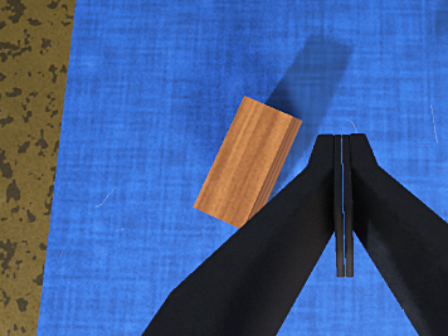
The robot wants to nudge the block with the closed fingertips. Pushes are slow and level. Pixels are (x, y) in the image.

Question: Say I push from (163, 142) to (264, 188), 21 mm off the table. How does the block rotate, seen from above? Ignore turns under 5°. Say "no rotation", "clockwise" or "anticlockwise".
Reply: anticlockwise

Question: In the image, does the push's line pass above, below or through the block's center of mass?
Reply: Below it

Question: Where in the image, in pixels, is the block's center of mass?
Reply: (254, 158)

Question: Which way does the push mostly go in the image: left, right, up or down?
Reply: right
